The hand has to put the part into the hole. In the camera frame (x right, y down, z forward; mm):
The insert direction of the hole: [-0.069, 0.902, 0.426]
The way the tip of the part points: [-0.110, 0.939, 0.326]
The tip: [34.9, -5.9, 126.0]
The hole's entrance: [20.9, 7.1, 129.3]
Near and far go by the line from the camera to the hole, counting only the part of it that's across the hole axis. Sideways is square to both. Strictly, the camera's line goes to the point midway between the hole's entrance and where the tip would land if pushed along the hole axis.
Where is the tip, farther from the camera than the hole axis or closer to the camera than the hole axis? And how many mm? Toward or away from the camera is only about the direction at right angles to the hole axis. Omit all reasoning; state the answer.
5.9 mm farther
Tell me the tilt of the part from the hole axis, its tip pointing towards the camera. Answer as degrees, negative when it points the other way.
+7
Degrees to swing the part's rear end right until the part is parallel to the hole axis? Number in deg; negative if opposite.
-1
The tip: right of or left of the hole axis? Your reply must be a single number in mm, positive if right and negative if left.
+12.0
